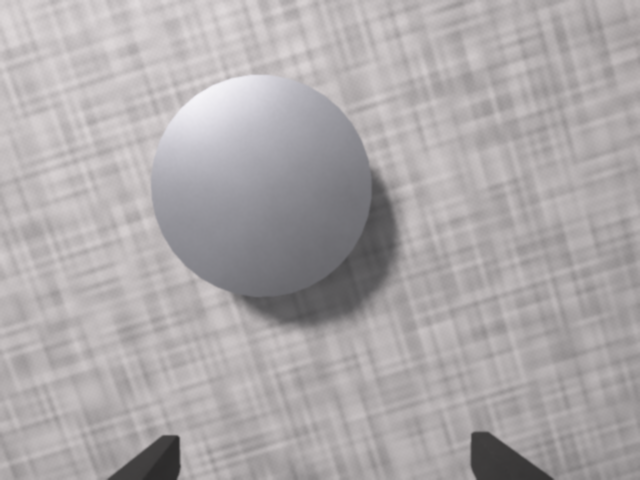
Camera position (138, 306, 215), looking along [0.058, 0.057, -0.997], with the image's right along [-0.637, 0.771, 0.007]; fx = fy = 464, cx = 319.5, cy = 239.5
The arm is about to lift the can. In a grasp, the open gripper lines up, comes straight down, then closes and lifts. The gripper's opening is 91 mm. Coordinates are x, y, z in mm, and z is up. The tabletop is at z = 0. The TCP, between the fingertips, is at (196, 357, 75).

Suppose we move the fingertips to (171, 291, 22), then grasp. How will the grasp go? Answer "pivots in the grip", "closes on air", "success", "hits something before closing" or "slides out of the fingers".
hits something before closing

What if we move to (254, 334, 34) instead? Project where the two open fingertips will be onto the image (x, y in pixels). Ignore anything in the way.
(75, 471) and (300, 468)

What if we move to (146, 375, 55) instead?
(323, 347) and (581, 345)

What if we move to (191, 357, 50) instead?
(208, 405) and (457, 403)

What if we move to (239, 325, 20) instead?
(97, 412) and (307, 409)

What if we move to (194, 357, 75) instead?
(182, 449) and (473, 446)

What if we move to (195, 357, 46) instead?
(204, 409) and (447, 407)
